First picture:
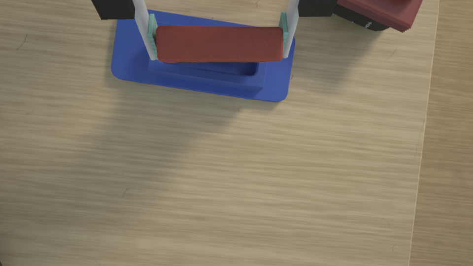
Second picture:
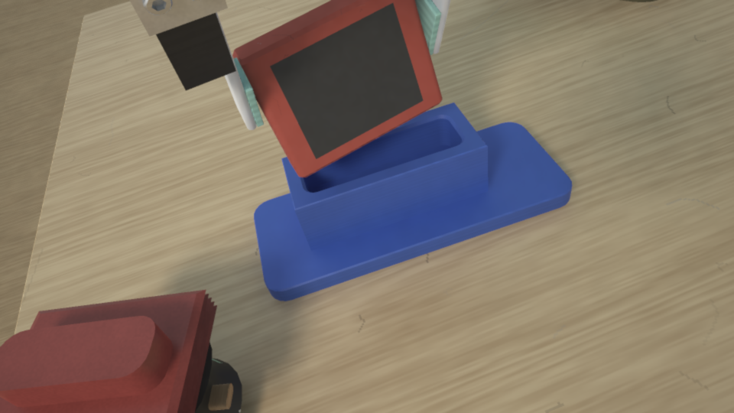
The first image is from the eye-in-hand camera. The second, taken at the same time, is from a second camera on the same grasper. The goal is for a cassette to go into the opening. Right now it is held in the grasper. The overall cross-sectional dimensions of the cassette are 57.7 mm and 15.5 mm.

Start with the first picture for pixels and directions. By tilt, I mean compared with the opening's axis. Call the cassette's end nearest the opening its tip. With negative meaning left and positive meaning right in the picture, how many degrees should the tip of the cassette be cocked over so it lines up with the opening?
6°
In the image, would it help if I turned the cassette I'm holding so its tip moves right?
Yes
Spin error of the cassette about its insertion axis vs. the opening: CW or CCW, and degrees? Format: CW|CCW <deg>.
CCW 9
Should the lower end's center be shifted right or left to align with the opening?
Left
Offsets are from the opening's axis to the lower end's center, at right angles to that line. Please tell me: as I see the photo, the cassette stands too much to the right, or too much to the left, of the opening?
Too much to the right
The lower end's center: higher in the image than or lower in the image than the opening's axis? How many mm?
Higher, 0.9 mm
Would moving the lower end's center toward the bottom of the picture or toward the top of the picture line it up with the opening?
Down
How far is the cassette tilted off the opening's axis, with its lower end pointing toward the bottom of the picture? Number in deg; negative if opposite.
-10
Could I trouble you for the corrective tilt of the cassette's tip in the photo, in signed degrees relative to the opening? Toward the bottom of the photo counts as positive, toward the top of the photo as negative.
+10°
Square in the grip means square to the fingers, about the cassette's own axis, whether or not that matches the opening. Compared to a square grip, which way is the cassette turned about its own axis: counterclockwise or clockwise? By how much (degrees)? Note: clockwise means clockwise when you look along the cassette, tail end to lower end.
Clockwise, 1°
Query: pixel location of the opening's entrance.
(209, 54)
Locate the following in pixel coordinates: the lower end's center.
(214, 49)
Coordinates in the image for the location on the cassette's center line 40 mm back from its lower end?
(220, 44)
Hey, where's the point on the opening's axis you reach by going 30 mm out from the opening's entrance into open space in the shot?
(206, 42)
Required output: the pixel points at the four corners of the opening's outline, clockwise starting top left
(162, 32), (259, 47), (255, 76), (158, 62)
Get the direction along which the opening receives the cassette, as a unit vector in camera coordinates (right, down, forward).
[-0.03, -0.03, 1.00]
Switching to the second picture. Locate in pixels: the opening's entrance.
(379, 151)
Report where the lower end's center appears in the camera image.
(366, 133)
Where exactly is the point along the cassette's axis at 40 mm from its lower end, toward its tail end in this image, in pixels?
(324, 28)
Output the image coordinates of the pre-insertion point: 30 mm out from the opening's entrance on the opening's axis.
(365, 84)
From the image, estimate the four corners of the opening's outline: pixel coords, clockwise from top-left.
(298, 162), (445, 114), (465, 141), (307, 193)
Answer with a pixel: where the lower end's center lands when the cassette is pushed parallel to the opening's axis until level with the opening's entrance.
(372, 157)
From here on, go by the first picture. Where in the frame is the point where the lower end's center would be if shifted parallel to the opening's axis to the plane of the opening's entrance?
(215, 53)
